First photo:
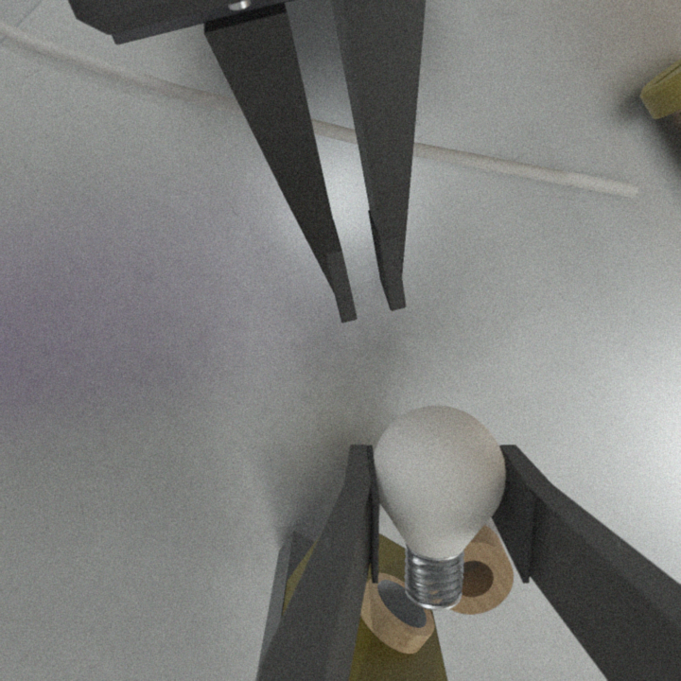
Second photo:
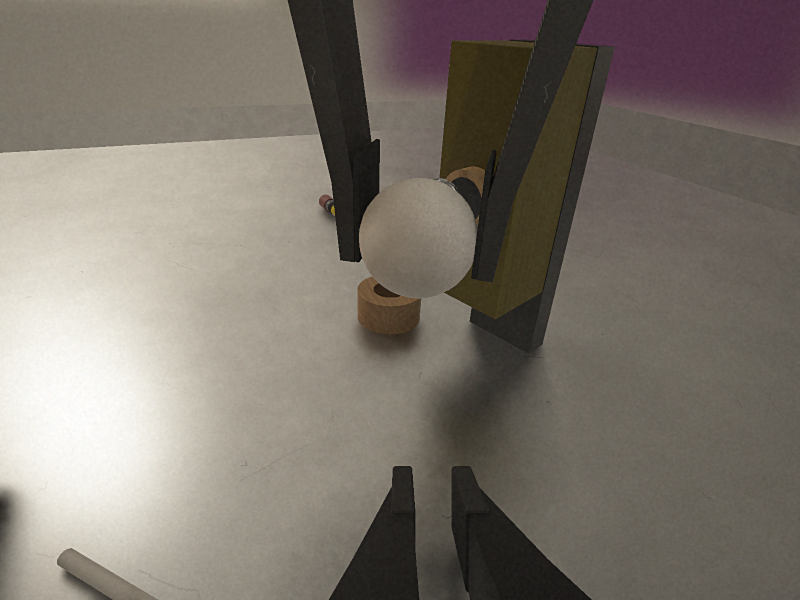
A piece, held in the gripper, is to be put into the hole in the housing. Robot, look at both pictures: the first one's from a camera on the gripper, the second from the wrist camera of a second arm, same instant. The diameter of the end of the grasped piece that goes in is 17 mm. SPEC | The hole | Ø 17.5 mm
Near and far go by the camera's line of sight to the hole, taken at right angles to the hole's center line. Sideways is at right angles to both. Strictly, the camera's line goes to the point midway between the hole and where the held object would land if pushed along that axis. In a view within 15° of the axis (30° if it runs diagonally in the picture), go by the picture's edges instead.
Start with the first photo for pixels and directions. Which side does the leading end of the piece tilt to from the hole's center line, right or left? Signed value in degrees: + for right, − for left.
29
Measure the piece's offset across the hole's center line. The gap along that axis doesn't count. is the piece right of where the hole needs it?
yes
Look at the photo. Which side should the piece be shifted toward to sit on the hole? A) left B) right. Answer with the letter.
A
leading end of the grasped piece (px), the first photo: (432, 593)
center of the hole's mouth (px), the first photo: (402, 603)
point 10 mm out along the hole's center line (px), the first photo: (421, 578)
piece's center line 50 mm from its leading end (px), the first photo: (439, 432)
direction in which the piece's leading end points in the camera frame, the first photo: [0.00, 0.98, 0.22]
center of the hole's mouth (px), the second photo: (463, 200)
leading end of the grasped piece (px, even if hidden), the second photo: (439, 198)
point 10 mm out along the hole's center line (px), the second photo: (445, 205)
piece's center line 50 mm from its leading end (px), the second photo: (410, 254)
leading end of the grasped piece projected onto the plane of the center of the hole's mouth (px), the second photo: (453, 194)
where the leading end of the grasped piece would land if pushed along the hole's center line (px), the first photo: (417, 613)
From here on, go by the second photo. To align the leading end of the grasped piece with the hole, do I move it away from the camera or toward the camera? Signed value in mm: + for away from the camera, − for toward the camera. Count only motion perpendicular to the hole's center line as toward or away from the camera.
-4
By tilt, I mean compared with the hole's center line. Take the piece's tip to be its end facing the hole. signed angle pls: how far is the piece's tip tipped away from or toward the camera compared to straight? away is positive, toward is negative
+29°
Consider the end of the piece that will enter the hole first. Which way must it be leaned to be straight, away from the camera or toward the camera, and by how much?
Toward the camera, 29°
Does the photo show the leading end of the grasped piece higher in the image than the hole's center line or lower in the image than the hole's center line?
higher
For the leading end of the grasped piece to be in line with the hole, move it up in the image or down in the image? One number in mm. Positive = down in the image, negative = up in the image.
3
